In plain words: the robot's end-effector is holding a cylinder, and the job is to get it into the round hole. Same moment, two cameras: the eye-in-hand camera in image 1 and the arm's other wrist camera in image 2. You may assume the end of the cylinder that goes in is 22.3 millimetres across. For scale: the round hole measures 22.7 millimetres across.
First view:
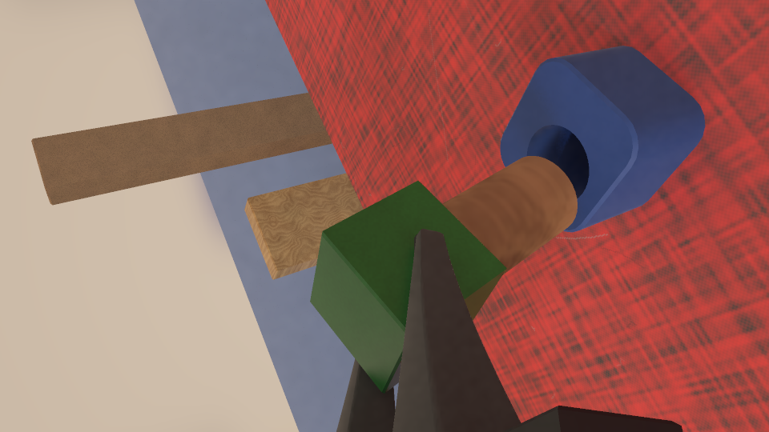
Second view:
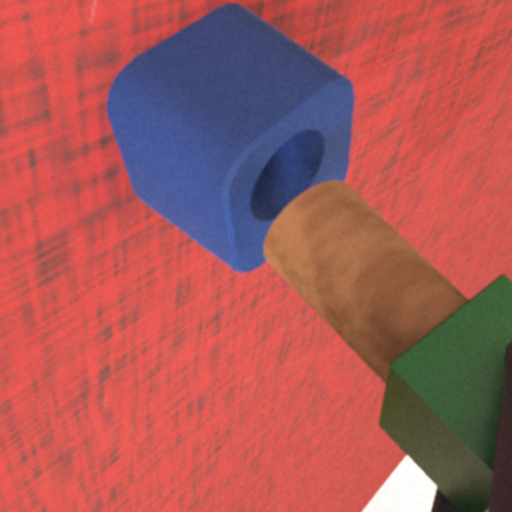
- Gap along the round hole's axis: 11.4 mm
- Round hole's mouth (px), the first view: (556, 164)

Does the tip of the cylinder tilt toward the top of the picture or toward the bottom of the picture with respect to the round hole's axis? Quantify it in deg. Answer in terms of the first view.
10.4° up

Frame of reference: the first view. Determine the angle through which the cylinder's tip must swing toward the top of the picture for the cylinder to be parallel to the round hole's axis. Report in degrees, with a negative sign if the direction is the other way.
-10.4
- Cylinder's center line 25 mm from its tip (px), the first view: (478, 235)
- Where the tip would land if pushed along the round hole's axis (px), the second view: (265, 192)
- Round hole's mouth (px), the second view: (289, 176)
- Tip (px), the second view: (309, 224)

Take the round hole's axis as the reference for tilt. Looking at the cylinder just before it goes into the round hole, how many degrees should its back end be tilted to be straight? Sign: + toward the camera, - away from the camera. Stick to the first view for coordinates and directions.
-3.1°

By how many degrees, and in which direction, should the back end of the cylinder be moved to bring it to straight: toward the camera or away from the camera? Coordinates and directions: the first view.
3.1°, away from the camera

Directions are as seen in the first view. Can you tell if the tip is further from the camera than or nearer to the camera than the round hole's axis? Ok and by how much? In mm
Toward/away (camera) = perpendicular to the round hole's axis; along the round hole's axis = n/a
2.5 mm nearer

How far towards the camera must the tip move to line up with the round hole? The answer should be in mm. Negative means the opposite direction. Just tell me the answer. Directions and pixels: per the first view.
-2.5

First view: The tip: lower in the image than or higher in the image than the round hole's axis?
Lower

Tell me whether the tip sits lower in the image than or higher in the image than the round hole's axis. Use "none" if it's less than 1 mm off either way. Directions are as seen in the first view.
Lower
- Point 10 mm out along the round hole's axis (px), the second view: (326, 203)
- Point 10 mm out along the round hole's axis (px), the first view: (530, 172)
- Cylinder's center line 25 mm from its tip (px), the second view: (393, 308)
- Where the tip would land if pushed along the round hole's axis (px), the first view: (570, 184)
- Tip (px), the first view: (540, 194)

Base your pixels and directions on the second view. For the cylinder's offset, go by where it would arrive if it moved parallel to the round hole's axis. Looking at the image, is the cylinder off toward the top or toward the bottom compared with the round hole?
It's off toward the bottom of the image.

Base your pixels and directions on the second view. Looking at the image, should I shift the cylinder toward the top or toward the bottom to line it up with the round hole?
Shift it toward the top of the image.
